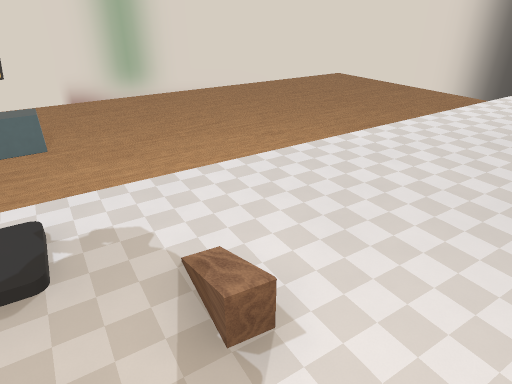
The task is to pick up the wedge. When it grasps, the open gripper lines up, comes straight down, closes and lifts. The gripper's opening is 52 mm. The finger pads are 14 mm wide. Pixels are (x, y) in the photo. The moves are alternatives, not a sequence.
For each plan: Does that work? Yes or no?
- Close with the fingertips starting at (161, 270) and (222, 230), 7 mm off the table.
No
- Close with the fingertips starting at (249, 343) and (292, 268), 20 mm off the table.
No
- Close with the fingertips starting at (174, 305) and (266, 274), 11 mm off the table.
Yes
